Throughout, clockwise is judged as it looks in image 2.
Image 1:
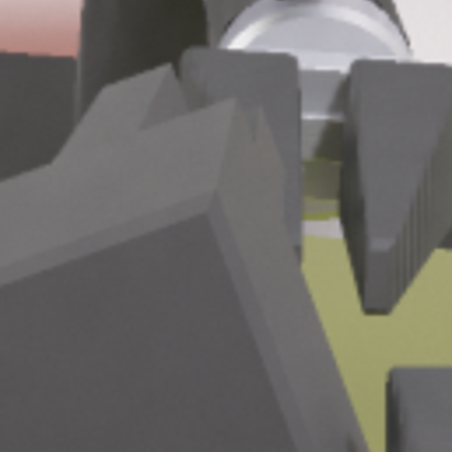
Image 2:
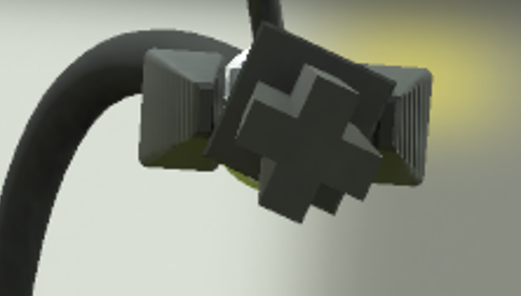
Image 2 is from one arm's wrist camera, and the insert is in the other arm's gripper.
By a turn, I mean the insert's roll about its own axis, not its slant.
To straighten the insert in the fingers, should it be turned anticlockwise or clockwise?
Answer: Anticlockwise
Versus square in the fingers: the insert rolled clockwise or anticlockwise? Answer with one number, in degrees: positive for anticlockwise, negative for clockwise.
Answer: -20
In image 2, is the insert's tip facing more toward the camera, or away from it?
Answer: Toward
